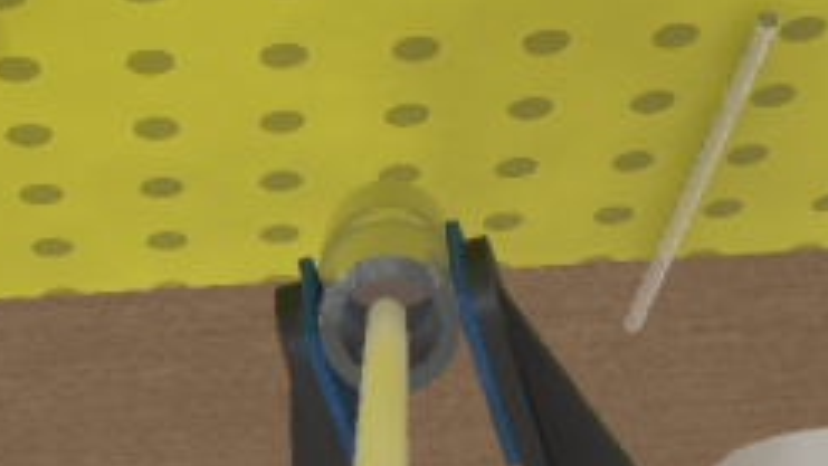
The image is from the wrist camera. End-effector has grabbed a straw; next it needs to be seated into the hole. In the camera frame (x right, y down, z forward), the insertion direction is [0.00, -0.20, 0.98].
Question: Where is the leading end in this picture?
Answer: (386, 317)
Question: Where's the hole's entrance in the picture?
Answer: (389, 326)
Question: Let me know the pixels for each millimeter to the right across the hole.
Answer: 7.6
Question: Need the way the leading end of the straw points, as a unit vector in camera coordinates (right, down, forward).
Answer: [0.01, -0.20, 0.98]
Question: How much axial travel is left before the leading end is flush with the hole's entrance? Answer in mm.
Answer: Hard to tell from nearly end-on: about 0 to 10 mm. A look from the side would settle it.
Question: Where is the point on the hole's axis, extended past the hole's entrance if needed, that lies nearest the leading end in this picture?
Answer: (389, 331)
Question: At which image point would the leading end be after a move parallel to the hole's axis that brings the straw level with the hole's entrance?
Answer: (386, 312)
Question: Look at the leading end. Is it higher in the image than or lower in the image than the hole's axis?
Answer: higher
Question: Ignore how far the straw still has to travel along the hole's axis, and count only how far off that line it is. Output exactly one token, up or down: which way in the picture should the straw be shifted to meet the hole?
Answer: down
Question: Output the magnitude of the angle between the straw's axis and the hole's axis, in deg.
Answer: 0.4°
